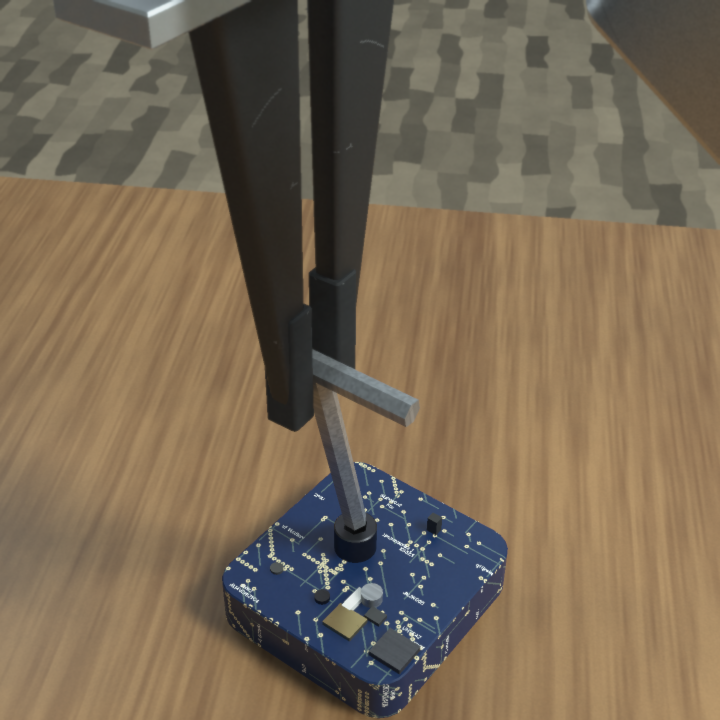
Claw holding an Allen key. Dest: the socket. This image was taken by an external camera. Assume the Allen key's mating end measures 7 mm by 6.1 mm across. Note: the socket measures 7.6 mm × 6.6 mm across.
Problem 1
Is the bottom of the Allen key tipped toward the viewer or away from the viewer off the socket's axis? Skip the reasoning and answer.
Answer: away

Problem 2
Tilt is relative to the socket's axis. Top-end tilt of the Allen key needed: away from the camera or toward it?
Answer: The top end needs tilting 15° away from the camera.

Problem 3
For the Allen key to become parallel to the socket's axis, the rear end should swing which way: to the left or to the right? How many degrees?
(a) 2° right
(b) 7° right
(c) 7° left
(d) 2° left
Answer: b

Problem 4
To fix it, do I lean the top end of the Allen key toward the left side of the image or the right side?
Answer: Right side
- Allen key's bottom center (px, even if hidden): [355, 520]
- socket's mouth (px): [355, 525]
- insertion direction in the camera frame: [-0.01, 0.78, 0.63]
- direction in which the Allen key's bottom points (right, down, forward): [0.12, 0.58, 0.80]
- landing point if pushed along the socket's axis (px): [355, 525]
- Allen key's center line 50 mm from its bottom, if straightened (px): [356, 392]
